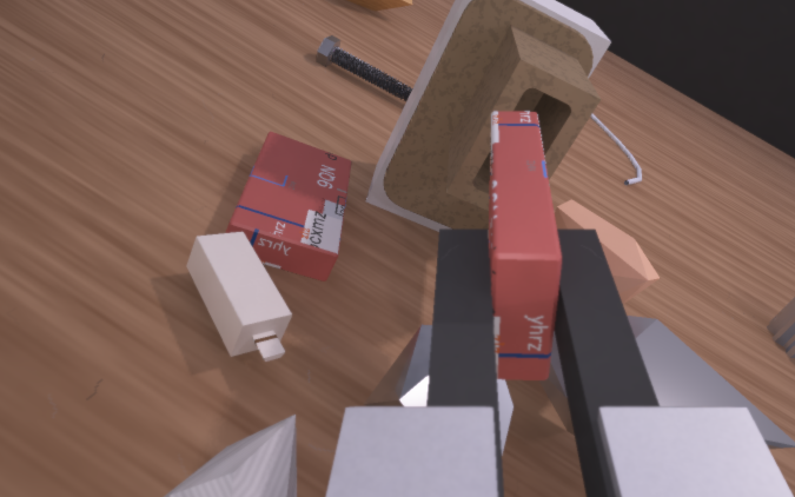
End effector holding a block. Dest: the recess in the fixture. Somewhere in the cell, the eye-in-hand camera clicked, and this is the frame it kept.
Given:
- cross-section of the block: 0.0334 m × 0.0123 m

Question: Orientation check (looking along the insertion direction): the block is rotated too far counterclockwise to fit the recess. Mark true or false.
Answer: True
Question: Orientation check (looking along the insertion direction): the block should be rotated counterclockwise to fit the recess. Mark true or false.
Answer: False
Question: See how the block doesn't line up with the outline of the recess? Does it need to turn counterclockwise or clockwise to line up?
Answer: clockwise
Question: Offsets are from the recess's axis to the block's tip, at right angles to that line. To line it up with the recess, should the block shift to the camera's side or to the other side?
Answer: the other side
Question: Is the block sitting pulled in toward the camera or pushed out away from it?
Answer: Pulled in toward the camera, 1 mm.
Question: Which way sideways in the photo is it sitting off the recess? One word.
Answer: left
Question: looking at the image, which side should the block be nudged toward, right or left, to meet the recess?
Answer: right
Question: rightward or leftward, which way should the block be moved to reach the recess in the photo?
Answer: rightward
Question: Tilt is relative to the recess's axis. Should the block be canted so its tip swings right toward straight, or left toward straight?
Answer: Left
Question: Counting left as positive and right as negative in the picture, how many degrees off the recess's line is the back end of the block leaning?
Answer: 2.6°
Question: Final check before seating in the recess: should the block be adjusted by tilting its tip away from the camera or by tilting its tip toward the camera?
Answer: It should be adjusted by tilting its tip 2.9° away from the camera.
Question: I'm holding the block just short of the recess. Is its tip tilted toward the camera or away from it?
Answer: Toward the camera.
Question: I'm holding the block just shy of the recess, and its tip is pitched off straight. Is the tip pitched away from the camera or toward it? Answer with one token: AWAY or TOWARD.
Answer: TOWARD
